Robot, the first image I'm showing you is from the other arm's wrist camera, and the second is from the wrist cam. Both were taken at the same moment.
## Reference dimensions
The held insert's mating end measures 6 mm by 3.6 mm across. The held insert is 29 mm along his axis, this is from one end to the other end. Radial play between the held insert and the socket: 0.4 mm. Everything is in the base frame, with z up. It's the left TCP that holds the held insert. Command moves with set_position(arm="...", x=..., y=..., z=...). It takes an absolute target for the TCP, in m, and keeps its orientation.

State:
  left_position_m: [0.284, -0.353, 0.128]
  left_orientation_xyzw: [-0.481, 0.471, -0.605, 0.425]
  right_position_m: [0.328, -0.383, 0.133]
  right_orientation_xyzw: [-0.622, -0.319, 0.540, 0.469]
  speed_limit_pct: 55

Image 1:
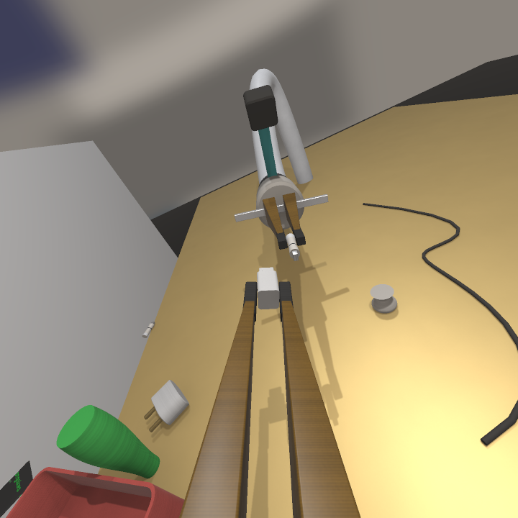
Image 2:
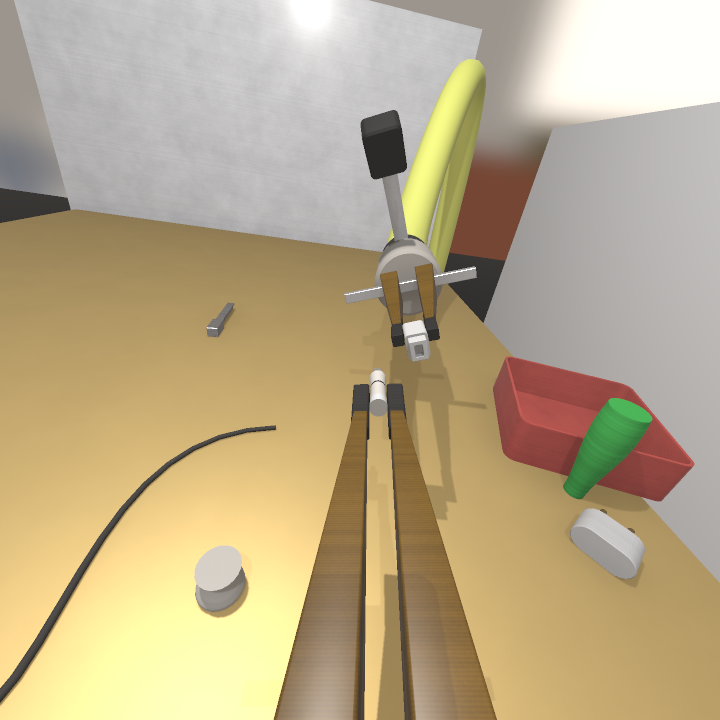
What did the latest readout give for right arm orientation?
[-0.622, -0.319, 0.540, 0.469]
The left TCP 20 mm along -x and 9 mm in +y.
set_position(arm="left", x=0.264, y=-0.344, z=0.128)
